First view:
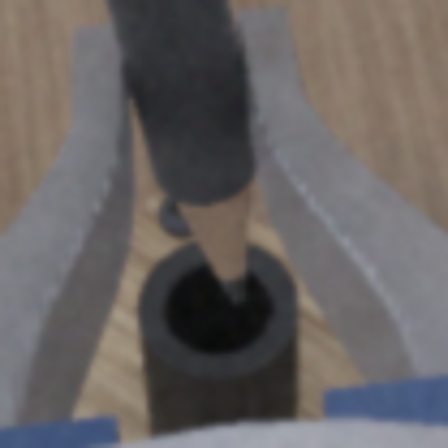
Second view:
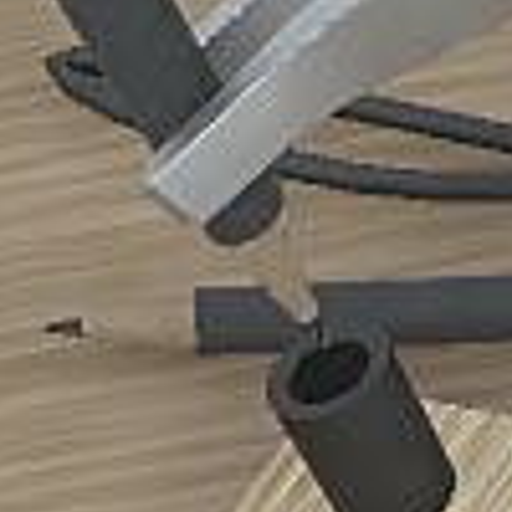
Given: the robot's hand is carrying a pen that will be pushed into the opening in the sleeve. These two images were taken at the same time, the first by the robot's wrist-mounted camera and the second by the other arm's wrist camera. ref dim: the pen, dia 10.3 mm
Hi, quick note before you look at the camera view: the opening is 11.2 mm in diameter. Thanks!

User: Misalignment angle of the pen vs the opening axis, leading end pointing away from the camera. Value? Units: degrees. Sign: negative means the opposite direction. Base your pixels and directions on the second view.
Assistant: 6
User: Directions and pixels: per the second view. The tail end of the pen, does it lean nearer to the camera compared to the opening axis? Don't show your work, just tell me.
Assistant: yes
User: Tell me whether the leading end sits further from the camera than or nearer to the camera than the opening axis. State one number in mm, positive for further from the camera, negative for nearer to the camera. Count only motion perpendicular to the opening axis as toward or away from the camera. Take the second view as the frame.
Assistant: 2
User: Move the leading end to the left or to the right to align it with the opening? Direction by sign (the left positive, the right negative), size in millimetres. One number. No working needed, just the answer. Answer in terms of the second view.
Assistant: 1
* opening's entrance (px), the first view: (218, 305)
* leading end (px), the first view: (237, 299)
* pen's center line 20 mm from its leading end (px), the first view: (211, 184)
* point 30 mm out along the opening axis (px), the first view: (210, 126)
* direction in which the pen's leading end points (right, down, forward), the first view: [0.12, 0.69, 0.71]
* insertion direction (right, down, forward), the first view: [0.01, 0.70, 0.71]
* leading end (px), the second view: (324, 343)
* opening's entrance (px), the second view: (327, 369)
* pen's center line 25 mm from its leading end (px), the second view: (239, 203)
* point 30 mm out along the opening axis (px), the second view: (221, 182)
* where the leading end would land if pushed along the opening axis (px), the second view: (332, 357)
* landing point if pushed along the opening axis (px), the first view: (238, 311)
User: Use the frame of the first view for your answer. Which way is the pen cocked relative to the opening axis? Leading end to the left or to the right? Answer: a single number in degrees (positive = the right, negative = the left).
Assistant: 6
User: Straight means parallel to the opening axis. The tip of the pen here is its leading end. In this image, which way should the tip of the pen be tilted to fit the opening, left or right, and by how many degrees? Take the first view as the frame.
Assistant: Left, 6 degrees
